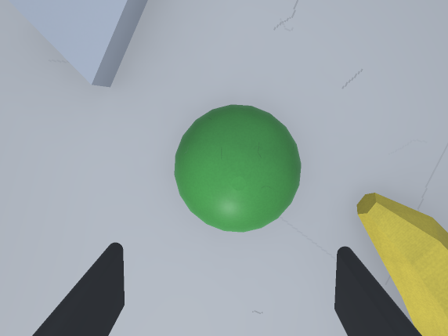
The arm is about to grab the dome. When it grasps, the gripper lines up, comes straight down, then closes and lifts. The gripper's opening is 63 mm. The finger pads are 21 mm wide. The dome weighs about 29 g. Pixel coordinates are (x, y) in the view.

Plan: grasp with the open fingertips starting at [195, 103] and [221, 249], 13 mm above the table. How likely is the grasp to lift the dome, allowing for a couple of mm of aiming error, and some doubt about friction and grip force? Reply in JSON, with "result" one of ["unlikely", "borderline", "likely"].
{"result": "borderline"}
